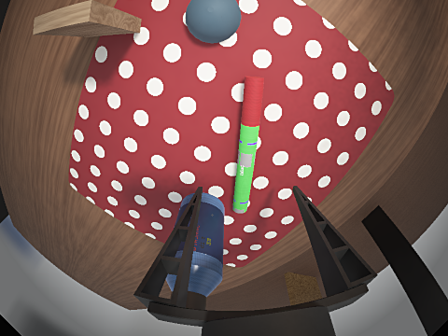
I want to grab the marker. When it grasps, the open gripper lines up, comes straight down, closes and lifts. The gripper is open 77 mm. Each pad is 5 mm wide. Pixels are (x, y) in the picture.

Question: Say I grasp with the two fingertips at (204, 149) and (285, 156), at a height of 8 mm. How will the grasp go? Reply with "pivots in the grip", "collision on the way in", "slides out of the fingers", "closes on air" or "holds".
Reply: holds
